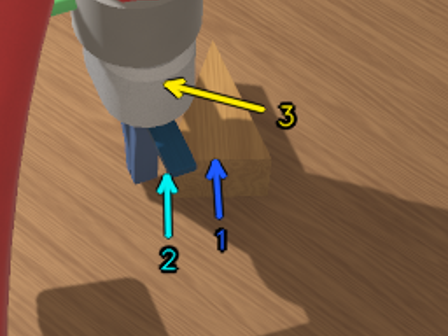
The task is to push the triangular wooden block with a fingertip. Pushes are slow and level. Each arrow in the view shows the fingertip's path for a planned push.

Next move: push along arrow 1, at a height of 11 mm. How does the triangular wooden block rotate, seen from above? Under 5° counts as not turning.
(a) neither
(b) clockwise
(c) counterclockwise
a
